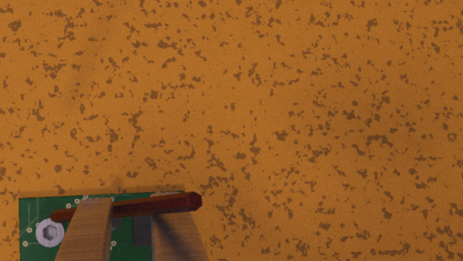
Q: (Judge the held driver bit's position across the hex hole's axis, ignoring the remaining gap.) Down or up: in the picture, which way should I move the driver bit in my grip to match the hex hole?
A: down
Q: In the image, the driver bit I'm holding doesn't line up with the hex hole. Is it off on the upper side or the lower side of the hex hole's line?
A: upper
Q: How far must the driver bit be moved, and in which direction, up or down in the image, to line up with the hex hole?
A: 4 mm down
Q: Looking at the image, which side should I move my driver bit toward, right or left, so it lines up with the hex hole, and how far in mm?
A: Left, 2 mm
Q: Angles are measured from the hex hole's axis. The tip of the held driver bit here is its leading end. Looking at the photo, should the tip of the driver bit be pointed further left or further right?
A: It should be pointed further right.
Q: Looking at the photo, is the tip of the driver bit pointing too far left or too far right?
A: It's pointing too far left.
